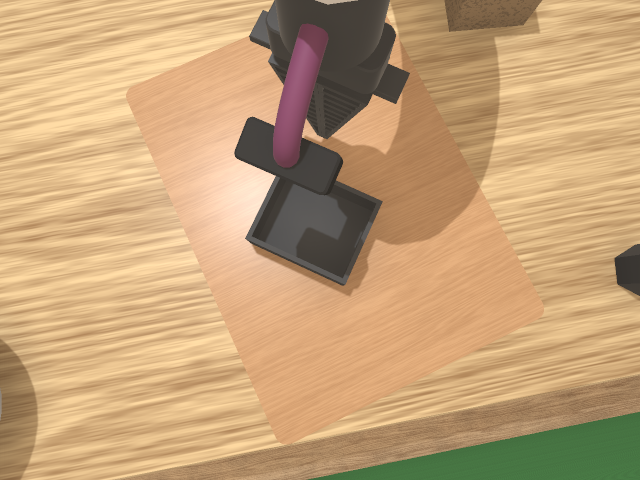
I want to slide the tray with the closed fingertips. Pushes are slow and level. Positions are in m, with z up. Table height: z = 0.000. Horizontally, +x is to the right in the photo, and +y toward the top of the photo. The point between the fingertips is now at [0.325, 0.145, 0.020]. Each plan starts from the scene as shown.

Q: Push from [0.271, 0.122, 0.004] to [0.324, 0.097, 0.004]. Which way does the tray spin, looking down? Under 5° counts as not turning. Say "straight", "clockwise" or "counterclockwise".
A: clockwise

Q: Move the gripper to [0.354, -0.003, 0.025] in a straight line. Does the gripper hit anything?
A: Yes

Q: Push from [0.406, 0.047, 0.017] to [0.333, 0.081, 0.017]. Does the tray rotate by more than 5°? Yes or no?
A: Yes

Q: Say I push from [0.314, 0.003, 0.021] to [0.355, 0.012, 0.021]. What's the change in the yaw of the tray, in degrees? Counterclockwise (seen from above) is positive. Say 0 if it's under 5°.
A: 15

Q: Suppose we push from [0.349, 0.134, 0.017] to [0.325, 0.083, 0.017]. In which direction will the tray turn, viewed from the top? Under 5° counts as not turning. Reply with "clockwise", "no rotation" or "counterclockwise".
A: no rotation

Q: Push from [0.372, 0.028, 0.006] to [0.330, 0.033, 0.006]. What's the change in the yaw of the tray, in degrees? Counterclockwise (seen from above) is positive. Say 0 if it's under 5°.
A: -13
